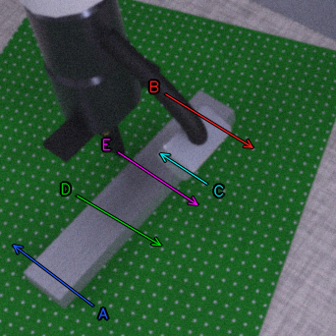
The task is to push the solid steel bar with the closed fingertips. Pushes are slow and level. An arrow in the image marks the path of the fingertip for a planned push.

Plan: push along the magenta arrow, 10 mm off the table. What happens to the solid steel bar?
It slides, and turns clockwise by about 40° (seen from above).
